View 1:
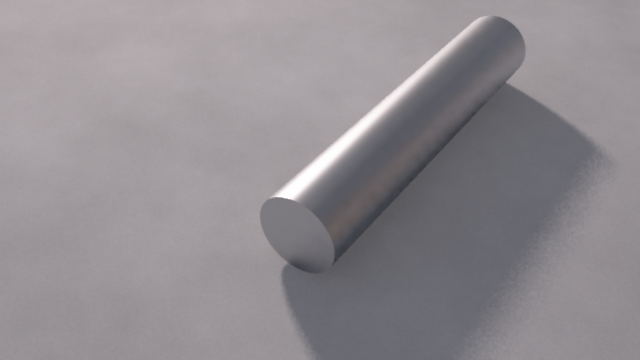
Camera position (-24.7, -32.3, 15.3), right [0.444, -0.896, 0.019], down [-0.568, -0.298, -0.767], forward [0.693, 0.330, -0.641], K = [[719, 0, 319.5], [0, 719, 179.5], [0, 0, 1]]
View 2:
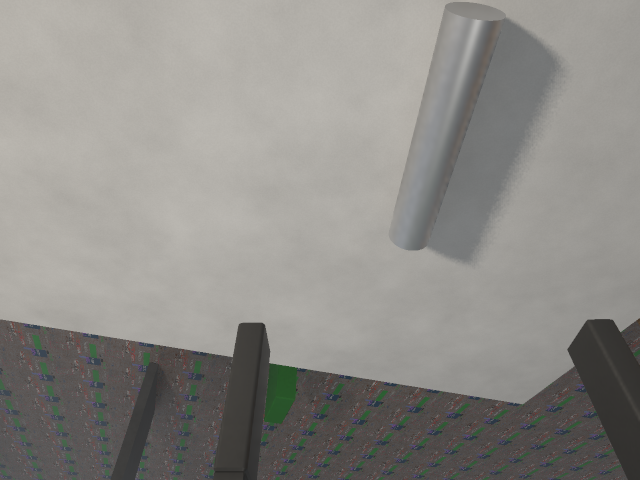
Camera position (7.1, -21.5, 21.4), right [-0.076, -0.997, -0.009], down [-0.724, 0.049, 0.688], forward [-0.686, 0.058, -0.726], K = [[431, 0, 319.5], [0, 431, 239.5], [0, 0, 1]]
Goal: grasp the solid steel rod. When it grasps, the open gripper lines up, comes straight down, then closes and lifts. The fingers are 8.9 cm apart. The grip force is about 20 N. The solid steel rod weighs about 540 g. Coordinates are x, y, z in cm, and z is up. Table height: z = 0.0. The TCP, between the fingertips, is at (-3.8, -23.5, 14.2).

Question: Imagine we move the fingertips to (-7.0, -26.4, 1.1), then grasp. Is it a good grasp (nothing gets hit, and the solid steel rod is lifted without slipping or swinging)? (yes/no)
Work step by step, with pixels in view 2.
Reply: Open fingertips: (350, 170) and (510, 167)
Their height above the table: 1.1 cm
Way in: clear.
The fingers overlap it by 1.5 cm from their tips.
Width at the pads: 2.6 cm
Once gripped, the pads press on it about 5° from head-on.
Weight: about 540 g
Center of mass: (435, 145), 1.6 cm horizontally from the middle of where it's gripped
The pads can hold that.
Answer: yes

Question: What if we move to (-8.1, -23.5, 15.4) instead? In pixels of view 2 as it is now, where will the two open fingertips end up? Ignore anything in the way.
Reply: (284, 437) and (547, 437)

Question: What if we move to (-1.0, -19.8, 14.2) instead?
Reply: (103, 280) and (455, 275)

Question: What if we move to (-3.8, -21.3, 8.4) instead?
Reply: (224, 214) and (452, 210)
